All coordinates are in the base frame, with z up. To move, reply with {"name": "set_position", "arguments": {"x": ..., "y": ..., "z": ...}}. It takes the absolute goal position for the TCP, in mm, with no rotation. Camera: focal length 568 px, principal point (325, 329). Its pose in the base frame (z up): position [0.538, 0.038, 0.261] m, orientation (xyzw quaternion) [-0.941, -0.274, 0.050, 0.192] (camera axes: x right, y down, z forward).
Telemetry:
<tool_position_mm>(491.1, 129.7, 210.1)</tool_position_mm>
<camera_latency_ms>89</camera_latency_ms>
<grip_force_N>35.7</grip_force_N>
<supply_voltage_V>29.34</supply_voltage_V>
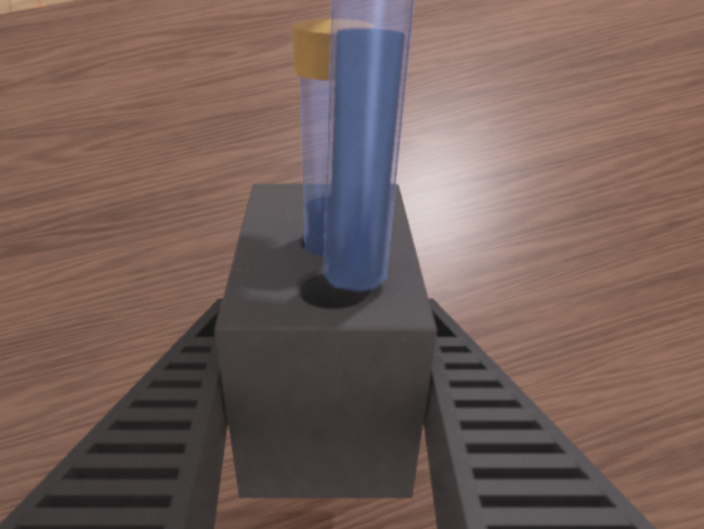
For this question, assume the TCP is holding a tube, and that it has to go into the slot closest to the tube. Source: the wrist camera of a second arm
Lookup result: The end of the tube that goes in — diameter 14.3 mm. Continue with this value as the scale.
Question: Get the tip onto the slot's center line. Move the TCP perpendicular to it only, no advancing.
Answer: {"name": "set_position", "arguments": {"x": 487.3, "y": 126.3, "z": 210.5}}
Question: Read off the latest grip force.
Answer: 35.7 N
